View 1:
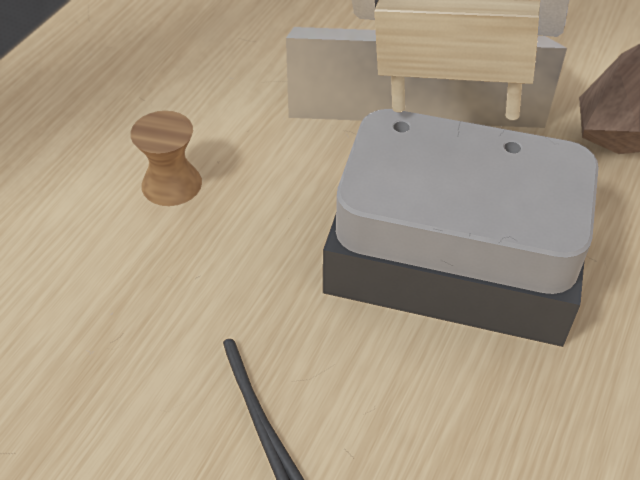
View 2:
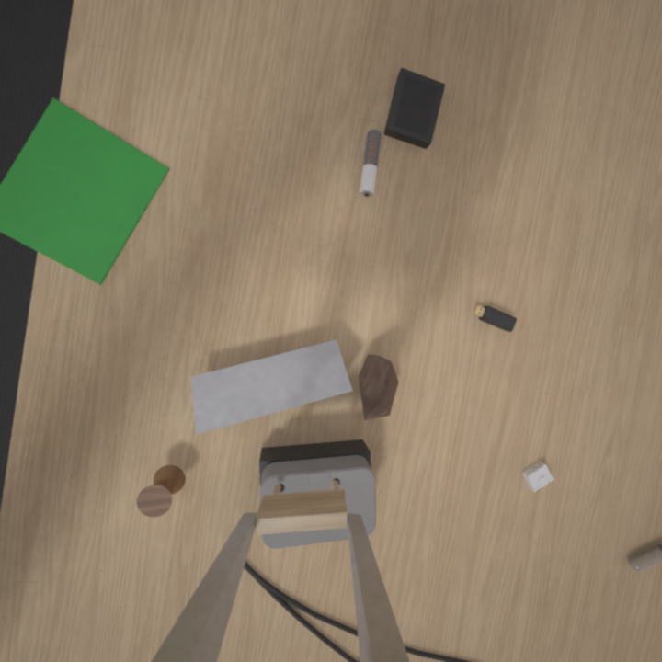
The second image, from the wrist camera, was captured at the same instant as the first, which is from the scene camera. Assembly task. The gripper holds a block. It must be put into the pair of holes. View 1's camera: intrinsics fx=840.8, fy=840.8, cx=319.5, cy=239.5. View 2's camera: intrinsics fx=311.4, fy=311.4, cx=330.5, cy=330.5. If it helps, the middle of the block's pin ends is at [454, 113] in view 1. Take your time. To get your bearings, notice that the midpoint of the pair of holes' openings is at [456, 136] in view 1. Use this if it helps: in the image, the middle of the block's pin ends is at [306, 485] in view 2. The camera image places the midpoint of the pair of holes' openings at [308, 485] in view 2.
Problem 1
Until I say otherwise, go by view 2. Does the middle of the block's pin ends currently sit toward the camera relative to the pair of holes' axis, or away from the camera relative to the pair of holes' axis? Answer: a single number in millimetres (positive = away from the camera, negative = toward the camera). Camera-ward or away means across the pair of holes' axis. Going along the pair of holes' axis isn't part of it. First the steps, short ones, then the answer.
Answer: View 2: leading end at [306, 485], pair of holes at [308, 485]
View 1: leading end at [454, 113], pair of holes at [456, 136]
Let g be the gap along the axis, d the offset away from view 2's camera, and s the offset to the right in view 2
s ≈ -1.6 mm
In view 2 it looks -0.4 mm out along the axis: 0.49 g + 0.87 d + 0.01 s = -0.4
In view 1 it looks 6.9 mm out along the axis: 0.74 g - 0.67 d + 0.03 s = 6.9
Solving: g = 6.0 mm, d = -3.8 mm
Answer: -3.8
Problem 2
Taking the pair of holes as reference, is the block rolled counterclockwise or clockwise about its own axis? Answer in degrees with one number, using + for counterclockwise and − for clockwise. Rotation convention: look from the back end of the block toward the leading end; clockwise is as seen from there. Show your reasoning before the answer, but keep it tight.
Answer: Across its leading end, its midline runs from [274, 487] to [337, 482]
Matched to the pair of holes, that would run from [274, 486] to [337, 483]
So it's rolled about 2° counterclockwise
Answer: 2
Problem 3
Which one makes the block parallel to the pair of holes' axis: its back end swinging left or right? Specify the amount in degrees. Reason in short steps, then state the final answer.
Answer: Leading end at [306, 485]
30 mm back along its center line: [302, 513]
If it were straight, that would be at [309, 515]
The difference has a component of 6.5 px left
At about 1.93 px/mm, that's 6.5 / 1.93 = 3.4 mm
Its back end leans asin(3.4 / 30) = 7° that way, so its leading end points right
Answer: Right, 7°
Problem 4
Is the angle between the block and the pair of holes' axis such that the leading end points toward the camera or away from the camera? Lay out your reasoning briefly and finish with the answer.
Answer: Leading end at [306, 485]
30 mm back along its center line: [302, 513]
If it were straight, that would be at [309, 515]
The difference has a component of 3.1 px toward the camera
At about 1.83 px/mm, that's 3.1 / 1.83 = 1.7 mm
Its back end leans asin(1.7 / 30) = 3° that way, so its leading end points away from the camera
Answer: Away
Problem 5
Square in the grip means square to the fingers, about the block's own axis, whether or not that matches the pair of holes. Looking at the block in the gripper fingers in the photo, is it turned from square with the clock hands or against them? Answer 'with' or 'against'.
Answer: against
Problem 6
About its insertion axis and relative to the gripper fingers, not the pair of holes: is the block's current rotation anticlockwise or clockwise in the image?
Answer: anticlockwise
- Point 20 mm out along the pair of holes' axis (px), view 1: [465, 86]
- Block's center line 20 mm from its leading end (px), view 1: [455, 59]
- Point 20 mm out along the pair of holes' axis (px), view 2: [311, 504]
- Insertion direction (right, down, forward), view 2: [-0.14, -0.05, 0.99]
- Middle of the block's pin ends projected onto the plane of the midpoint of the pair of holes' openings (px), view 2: [305, 480]
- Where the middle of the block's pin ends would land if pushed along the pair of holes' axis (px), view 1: [452, 127]
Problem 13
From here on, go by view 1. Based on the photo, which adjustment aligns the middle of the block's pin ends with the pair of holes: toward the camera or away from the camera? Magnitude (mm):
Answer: Toward, 3.8 mm
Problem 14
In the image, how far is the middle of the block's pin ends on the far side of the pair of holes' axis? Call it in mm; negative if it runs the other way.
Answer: 3.8
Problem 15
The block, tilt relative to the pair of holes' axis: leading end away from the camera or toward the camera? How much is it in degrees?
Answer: Toward, 3°
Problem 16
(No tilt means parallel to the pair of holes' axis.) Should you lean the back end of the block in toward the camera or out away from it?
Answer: toward
